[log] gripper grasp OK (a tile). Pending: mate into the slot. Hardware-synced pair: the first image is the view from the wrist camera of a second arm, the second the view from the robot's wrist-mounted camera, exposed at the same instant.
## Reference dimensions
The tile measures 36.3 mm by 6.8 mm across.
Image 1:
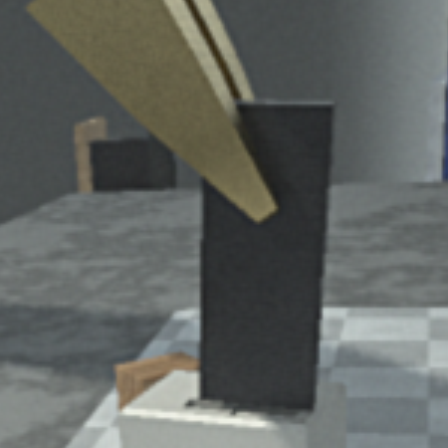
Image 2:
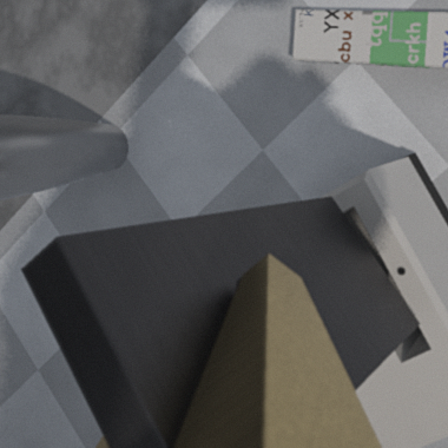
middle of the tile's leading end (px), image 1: (256, 401)
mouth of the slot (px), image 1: (241, 407)
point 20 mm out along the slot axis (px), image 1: (239, 347)
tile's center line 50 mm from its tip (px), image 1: (263, 245)
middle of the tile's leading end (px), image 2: (364, 265)
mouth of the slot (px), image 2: (377, 283)
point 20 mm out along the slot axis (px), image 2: (350, 307)
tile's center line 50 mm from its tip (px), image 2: (271, 311)
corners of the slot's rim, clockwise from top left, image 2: (325, 221), (353, 205), (431, 349), (401, 363)
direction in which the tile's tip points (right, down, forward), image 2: [0.38, 0.08, 0.92]
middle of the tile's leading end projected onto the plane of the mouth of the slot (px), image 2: (367, 263)
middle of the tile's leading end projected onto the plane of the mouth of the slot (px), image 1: (257, 408)
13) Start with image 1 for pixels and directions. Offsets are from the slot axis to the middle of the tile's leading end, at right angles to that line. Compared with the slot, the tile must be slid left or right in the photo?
Left
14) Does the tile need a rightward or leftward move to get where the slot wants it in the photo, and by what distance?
Leftward, 4.9 mm
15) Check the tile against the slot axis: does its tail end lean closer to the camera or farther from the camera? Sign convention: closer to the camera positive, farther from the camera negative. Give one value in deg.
3
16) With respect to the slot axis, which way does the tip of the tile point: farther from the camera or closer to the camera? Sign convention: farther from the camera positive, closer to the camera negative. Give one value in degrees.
3
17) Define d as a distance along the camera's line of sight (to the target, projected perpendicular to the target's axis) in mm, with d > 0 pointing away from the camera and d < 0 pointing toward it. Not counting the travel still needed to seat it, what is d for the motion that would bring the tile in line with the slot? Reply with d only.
2.0
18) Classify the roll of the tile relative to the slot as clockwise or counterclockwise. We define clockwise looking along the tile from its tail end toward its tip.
counterclockwise
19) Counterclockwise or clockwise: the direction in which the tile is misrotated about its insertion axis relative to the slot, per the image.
counterclockwise
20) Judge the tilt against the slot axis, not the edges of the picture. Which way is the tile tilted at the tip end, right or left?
Left
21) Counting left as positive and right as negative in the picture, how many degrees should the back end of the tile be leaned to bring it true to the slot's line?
3°
